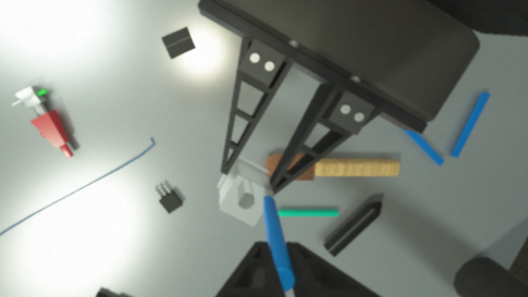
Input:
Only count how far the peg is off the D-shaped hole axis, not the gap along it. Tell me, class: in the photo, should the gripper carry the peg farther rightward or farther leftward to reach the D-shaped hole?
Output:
It should carry it farther leftward.
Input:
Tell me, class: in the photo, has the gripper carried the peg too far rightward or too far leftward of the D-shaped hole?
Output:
It has carried it too far rightward.
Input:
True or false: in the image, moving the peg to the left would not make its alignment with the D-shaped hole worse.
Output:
True
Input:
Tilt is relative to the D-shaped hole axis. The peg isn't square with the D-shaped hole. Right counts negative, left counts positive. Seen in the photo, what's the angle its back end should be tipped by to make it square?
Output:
-2°
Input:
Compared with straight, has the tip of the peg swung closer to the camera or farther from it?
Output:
farther
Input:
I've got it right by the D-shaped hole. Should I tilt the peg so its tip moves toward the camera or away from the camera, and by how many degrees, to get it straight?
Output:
Tip toward the camera, 5°
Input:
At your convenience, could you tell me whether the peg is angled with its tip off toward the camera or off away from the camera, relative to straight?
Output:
Away
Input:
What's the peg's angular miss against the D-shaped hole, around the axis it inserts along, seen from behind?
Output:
27 degrees counterclockwise
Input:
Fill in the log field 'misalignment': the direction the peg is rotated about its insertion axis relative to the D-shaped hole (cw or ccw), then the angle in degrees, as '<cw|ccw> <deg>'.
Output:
ccw 27
